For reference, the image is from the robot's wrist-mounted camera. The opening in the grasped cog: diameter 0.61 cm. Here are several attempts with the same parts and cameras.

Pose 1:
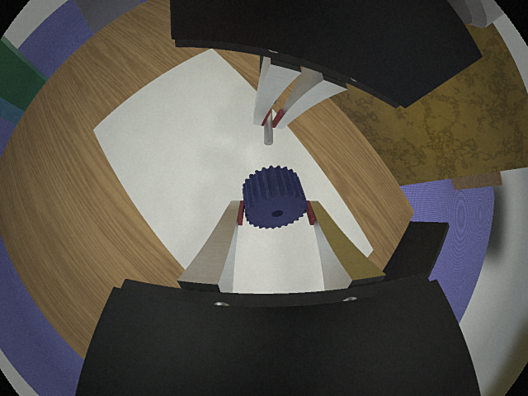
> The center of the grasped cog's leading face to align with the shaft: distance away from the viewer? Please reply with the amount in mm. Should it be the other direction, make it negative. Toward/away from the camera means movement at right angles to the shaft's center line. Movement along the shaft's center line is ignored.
0.6

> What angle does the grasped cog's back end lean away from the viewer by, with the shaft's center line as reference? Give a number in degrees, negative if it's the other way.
-23.3

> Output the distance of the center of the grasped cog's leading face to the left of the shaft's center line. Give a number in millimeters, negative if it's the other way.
-1.1

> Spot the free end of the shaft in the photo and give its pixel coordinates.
[268, 143]

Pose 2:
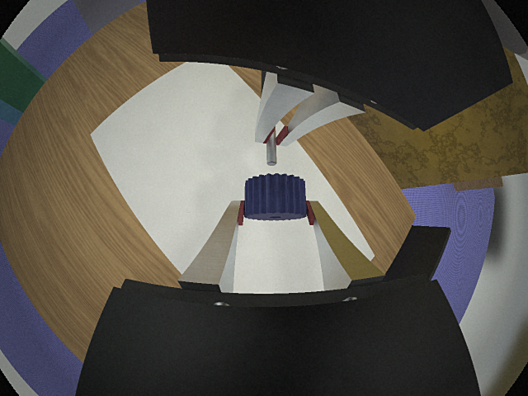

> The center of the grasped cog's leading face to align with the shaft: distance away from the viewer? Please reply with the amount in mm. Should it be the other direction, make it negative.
-0.2

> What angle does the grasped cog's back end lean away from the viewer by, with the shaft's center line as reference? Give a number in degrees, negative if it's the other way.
0.0

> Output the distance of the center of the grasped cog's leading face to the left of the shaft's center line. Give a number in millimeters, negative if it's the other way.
-1.6

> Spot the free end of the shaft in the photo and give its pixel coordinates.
[271, 164]

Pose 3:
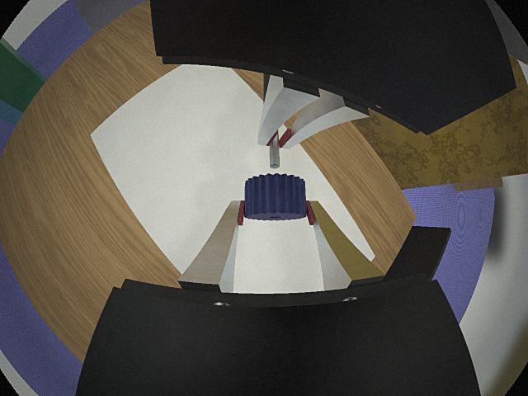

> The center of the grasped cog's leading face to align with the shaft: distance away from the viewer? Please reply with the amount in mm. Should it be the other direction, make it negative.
0.0

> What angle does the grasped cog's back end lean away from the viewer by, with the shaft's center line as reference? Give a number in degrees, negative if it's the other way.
0.0

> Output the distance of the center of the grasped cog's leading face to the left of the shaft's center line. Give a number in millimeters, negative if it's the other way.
0.0

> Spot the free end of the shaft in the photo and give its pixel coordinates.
[274, 167]

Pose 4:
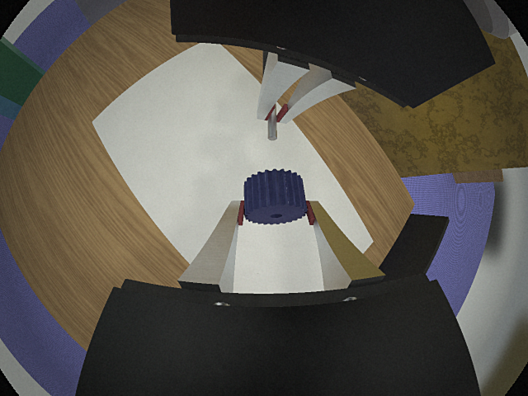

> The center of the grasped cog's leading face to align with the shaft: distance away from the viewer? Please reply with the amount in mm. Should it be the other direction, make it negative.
1.4

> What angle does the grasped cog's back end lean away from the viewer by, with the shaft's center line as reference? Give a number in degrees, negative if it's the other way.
-14.1

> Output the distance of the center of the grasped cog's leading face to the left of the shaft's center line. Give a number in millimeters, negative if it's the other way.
-0.2

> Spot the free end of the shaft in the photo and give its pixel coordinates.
[272, 138]

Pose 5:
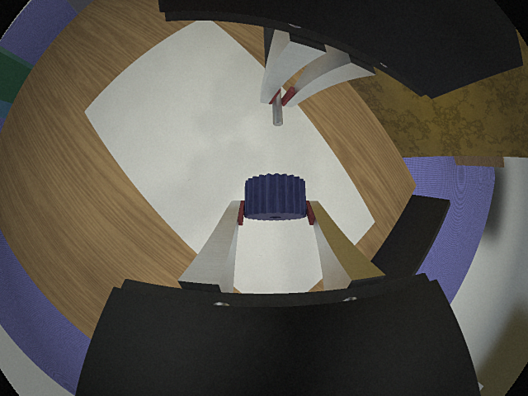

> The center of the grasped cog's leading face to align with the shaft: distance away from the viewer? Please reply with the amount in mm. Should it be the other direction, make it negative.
-4.6

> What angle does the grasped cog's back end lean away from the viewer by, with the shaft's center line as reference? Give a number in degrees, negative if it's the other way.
-10.4

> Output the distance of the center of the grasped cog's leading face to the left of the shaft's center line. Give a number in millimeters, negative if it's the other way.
2.7

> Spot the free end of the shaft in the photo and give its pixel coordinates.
[278, 124]

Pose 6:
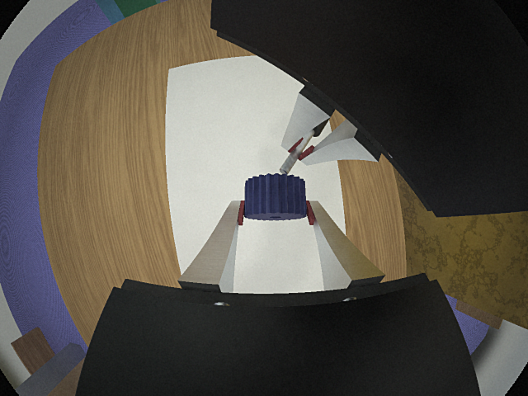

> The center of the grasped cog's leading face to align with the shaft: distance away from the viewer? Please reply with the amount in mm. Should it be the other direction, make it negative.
2.3

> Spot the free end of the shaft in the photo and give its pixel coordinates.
[283, 172]

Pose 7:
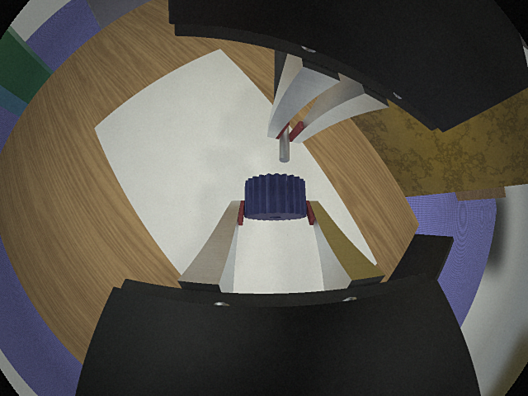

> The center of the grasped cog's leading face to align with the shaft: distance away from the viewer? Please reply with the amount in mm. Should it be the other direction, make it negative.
-6.5

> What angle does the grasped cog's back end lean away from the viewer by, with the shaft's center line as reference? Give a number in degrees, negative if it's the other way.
1.3

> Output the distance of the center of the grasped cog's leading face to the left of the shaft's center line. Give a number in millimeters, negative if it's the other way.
4.7

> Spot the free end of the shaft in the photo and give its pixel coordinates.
[284, 160]

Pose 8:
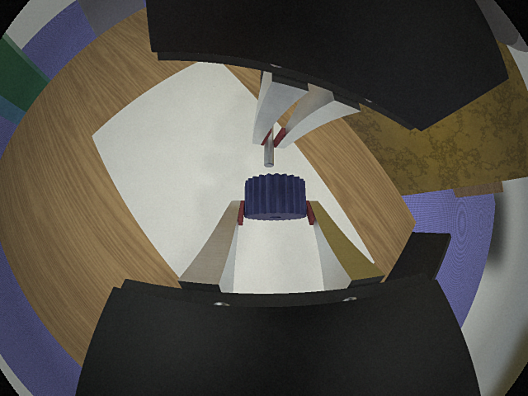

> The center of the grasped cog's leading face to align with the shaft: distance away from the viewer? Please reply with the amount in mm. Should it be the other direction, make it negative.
-0.2

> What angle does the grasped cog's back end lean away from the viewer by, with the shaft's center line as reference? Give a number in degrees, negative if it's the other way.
2.0

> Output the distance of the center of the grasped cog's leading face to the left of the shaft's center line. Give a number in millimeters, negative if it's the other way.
-3.3

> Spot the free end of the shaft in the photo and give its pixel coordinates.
[268, 165]
